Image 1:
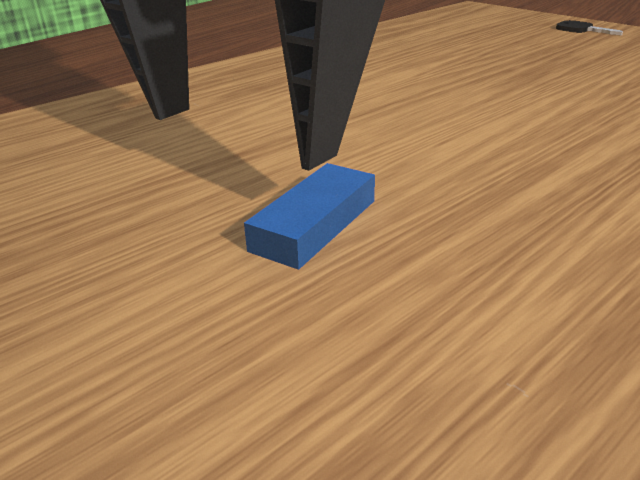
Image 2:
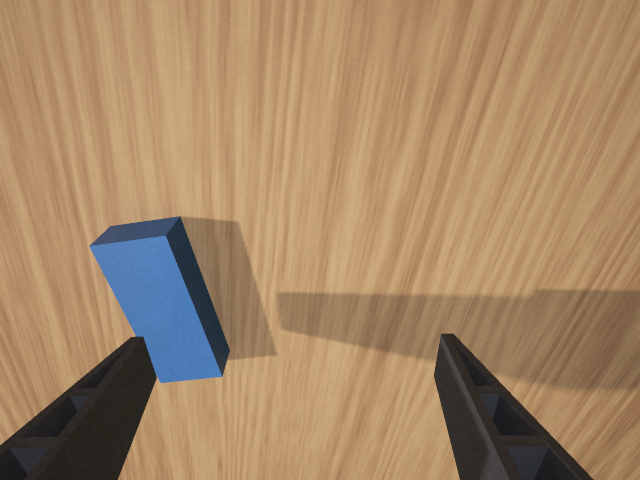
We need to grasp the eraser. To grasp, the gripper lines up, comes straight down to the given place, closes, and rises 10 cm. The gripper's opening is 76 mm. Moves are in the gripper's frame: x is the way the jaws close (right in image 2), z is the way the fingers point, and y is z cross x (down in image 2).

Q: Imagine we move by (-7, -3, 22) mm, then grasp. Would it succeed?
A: No.

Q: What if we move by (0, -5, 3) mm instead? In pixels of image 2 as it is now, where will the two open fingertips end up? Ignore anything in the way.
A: (150, 337) and (436, 335)
